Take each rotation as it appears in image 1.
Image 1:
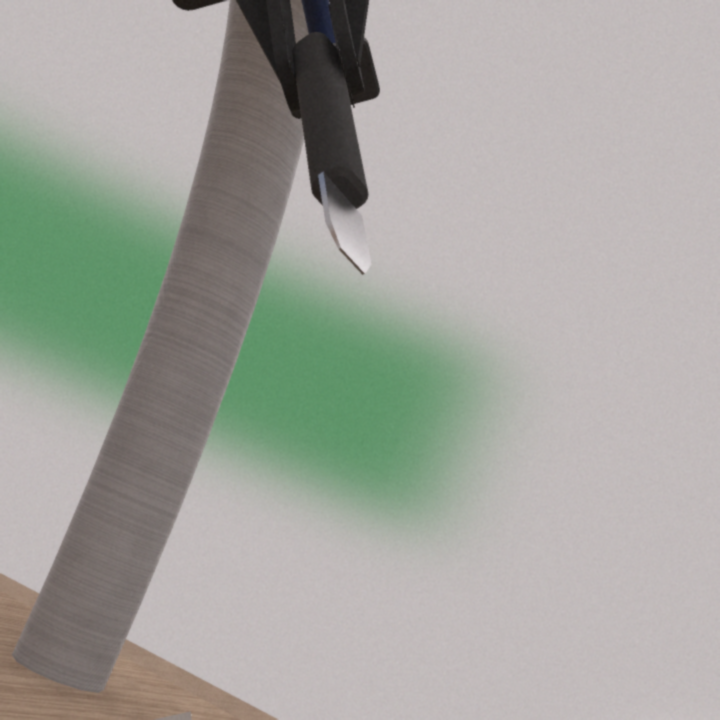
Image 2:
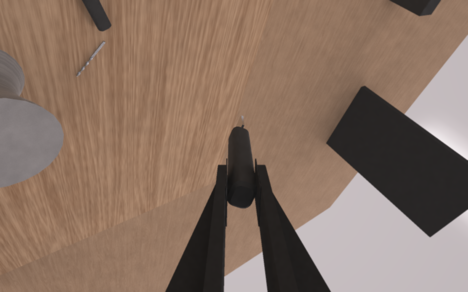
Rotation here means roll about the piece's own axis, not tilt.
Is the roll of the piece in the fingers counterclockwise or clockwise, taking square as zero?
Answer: counterclockwise
